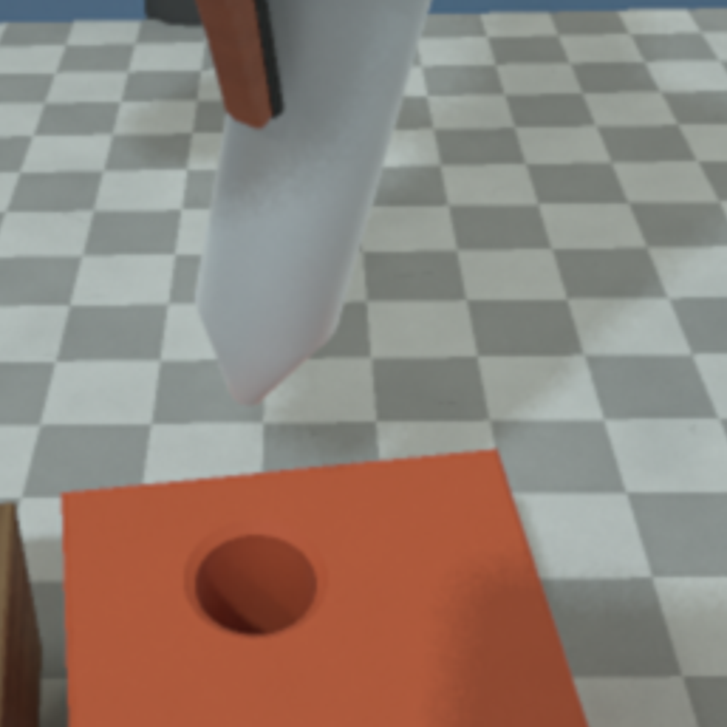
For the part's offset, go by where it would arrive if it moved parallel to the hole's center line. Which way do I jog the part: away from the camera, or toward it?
away
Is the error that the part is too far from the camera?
No
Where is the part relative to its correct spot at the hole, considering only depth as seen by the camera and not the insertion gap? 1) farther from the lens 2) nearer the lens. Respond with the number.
2
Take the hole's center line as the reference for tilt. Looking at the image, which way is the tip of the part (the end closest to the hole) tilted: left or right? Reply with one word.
left
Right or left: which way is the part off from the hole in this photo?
It's off to the left.
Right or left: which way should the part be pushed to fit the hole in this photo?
It should be pushed to the right.
